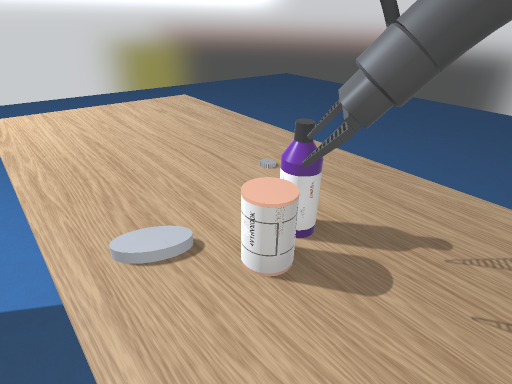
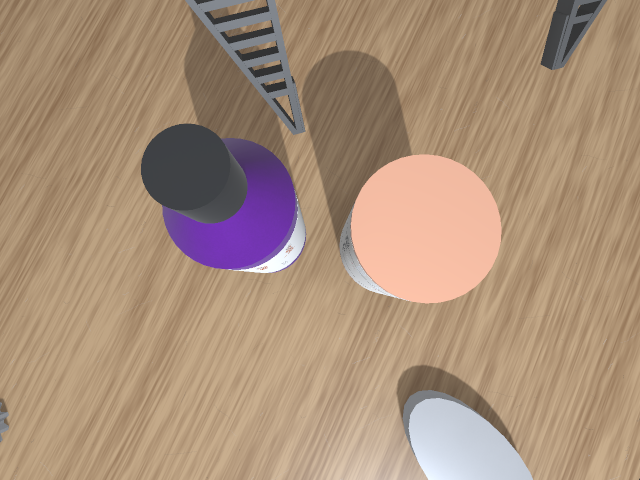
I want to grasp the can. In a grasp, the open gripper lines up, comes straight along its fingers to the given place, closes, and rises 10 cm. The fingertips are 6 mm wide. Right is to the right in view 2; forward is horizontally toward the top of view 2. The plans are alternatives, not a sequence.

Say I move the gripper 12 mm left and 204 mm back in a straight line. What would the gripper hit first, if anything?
Nothing

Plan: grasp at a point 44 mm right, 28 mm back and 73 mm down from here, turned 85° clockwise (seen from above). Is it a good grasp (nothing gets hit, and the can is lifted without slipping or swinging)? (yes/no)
no
